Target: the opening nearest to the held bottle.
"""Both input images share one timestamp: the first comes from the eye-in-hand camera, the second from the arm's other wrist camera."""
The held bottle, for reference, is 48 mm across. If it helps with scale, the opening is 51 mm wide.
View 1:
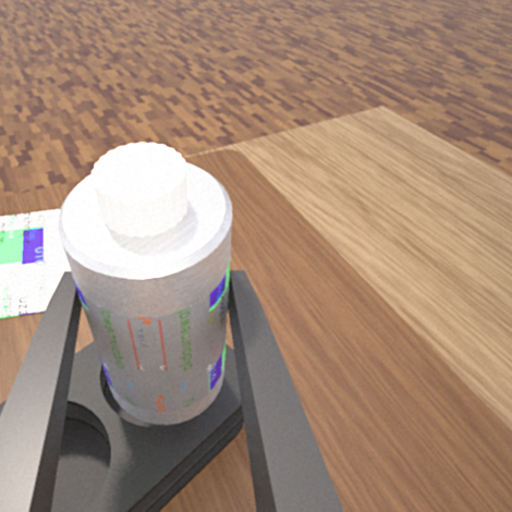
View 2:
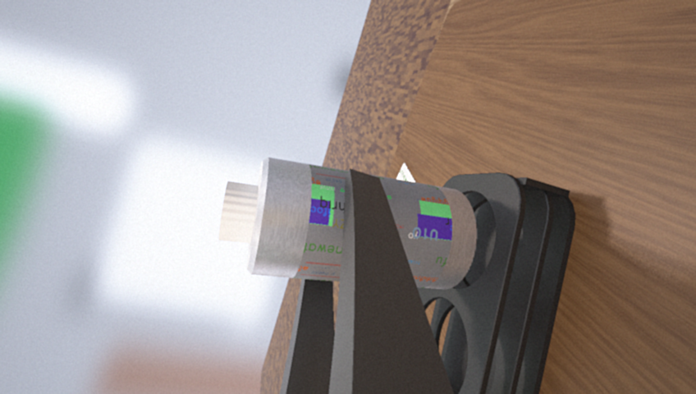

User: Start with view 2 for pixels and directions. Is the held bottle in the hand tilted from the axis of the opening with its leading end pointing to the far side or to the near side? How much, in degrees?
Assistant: far side, 1.1 deg
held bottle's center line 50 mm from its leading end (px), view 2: [349, 226]
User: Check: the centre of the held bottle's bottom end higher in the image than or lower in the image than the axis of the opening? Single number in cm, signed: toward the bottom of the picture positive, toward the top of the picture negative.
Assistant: 0.1
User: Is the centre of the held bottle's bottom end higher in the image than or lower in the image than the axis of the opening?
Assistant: lower
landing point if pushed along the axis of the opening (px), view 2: [469, 243]
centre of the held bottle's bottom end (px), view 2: [447, 238]
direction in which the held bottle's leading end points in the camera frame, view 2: [0.95, 0.14, 0.29]
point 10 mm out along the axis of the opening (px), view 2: [444, 234]
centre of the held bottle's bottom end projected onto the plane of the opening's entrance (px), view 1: [166, 385]
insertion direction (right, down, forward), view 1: [0.01, 0.74, 0.68]
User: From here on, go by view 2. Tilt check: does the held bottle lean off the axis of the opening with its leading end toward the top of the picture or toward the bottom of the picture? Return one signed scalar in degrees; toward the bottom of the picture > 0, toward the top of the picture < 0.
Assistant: -5.1
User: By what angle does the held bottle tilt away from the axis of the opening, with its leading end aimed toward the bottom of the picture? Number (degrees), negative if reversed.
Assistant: -5.1
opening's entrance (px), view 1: [157, 372]
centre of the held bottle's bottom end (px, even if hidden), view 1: [166, 369]
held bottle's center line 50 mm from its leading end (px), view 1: [156, 296]
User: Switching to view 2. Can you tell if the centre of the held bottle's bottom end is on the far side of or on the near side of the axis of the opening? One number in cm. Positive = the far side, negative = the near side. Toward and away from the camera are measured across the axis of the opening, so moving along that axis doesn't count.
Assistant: -0.8
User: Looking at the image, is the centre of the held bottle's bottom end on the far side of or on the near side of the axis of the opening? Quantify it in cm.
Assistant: near side, 0.8 cm
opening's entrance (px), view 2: [460, 238]
